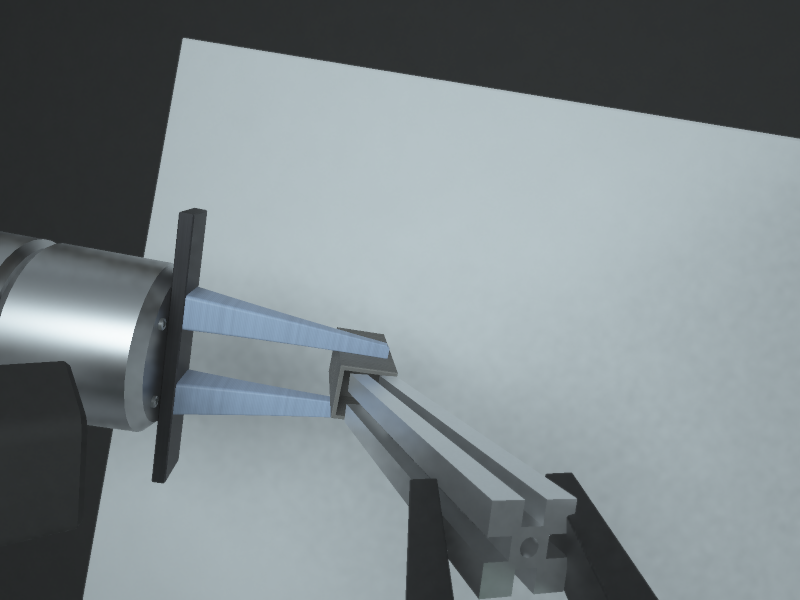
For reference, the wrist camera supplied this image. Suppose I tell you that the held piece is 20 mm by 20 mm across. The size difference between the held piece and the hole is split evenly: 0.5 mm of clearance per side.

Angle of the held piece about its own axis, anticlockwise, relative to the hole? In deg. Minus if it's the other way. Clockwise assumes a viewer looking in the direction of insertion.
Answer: +2
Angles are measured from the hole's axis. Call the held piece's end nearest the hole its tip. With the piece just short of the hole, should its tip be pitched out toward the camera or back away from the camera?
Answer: Out toward the camera
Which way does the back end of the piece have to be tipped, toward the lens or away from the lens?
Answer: Away from the lens
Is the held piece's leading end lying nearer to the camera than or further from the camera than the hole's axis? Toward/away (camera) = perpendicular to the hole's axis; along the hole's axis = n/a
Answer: Nearer
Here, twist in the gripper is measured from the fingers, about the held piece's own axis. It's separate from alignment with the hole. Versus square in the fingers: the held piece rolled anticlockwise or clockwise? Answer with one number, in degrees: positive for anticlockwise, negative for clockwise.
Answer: -10
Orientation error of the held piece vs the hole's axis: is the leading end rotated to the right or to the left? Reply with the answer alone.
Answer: Left
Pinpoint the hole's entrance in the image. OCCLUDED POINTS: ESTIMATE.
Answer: (364, 395)
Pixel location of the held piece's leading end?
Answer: (370, 398)
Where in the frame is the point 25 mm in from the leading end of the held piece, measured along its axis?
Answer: (388, 415)
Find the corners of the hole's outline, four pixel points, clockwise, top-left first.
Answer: (344, 370), (393, 376), (383, 420), (335, 415)
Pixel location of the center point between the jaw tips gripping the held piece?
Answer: (491, 510)
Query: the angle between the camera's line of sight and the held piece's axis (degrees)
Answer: 22
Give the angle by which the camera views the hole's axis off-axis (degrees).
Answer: 26
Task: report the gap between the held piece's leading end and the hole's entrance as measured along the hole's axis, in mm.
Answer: 5.6
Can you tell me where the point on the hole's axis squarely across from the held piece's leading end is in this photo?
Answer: (365, 401)
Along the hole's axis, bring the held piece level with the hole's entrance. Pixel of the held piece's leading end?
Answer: (369, 392)
